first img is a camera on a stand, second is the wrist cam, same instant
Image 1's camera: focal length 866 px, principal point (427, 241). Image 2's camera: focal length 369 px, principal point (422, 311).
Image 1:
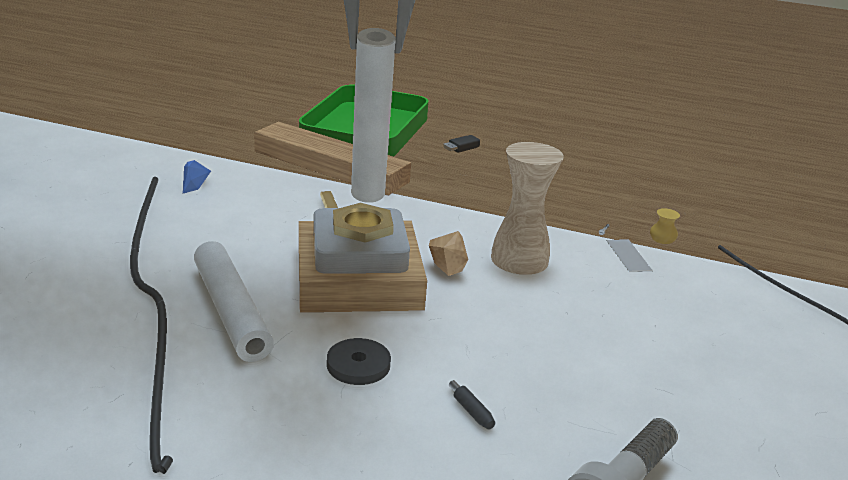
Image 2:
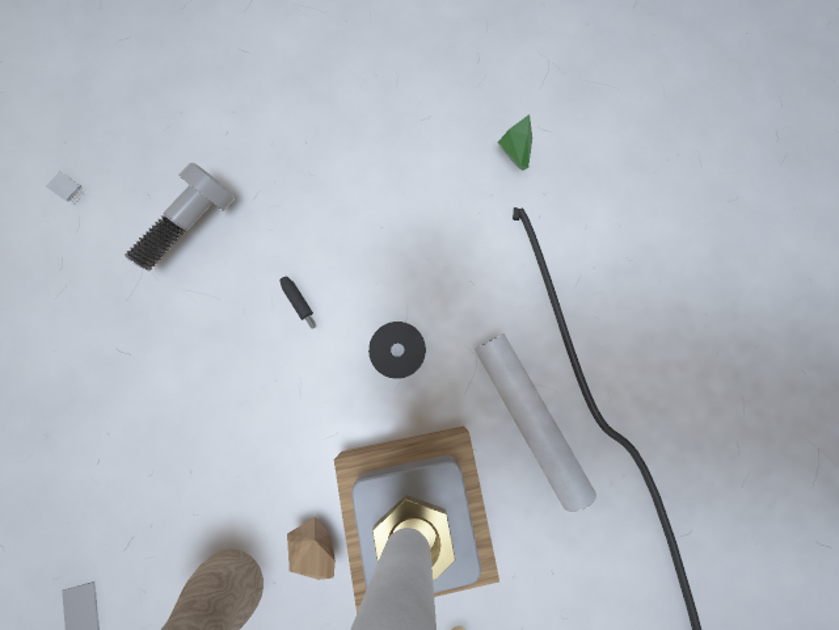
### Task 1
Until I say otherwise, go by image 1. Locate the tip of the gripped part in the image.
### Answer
(368, 192)

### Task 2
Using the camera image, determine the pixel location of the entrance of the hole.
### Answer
(362, 217)

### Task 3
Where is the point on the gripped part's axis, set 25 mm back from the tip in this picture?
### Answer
(369, 165)

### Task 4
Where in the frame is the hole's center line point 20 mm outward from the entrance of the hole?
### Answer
(363, 194)

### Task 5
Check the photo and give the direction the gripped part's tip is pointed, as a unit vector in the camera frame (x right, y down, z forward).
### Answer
[-0.09, 0.76, 0.65]

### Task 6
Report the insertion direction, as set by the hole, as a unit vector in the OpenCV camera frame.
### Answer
[-0.07, 0.87, 0.48]

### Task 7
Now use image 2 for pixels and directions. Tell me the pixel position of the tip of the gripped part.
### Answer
(407, 555)

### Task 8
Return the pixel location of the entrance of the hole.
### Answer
(413, 545)

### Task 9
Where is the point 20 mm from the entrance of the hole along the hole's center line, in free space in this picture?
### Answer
(414, 562)

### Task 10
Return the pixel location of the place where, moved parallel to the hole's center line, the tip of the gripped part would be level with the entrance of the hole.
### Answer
(407, 534)

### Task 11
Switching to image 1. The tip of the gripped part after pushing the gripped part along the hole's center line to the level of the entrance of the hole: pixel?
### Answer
(366, 221)

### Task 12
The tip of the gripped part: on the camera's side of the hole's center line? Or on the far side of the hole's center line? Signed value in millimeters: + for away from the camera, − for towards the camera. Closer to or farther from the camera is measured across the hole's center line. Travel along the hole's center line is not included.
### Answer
-6

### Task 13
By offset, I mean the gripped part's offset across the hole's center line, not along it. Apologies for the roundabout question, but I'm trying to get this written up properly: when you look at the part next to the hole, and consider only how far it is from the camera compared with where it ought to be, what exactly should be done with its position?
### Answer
Move it farther from the camera

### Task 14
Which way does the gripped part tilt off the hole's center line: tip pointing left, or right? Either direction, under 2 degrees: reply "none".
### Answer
none

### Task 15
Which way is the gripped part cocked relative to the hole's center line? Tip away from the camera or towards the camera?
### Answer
away

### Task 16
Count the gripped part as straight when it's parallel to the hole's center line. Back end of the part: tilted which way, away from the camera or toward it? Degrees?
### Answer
Toward the camera, 12°

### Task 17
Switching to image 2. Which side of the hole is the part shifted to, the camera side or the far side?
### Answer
The camera side, 6 mm.

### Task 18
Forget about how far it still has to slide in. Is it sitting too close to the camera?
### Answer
Yes
